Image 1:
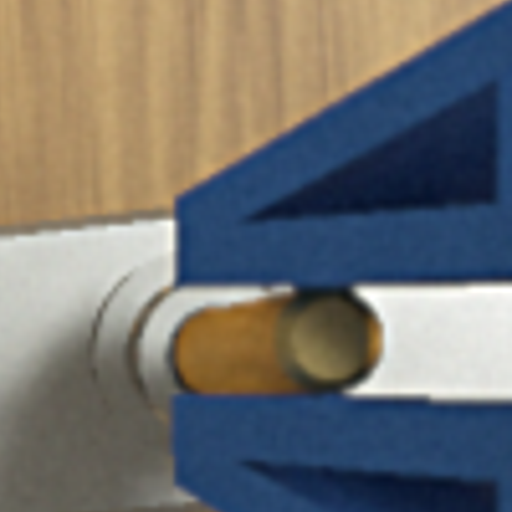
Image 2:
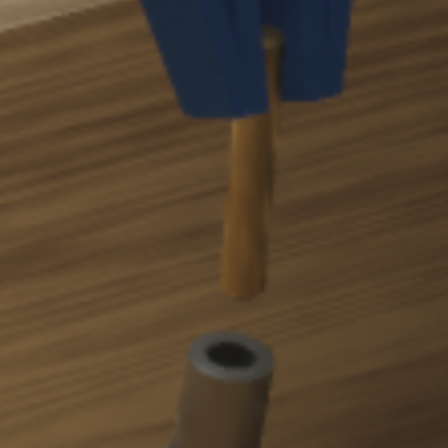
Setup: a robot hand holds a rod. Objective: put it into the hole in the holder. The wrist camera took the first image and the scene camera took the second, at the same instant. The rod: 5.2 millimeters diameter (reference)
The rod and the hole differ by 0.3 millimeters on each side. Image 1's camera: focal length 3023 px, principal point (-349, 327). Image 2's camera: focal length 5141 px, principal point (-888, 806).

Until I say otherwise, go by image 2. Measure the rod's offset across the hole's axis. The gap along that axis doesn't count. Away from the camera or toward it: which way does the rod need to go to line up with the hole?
away
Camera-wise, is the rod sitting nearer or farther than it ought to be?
nearer
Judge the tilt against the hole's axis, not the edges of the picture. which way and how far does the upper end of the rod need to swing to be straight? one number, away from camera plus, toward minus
-4°
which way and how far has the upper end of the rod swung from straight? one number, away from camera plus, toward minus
+4°
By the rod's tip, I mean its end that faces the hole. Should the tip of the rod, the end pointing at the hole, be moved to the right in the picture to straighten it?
No
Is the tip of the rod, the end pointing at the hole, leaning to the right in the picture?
Yes
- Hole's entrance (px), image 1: (218, 357)
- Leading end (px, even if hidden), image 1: (219, 352)
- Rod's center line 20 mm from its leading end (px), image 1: (281, 345)
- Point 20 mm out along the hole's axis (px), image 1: (239, 361)
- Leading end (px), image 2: (242, 292)
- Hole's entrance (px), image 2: (231, 353)
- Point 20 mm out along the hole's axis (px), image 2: (257, 209)
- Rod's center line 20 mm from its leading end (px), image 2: (254, 137)
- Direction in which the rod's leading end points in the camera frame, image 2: [0.06, 0.82, 0.57]
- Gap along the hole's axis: 9.0 mm
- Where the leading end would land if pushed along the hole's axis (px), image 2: (231, 356)
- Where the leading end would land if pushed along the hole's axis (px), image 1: (210, 350)
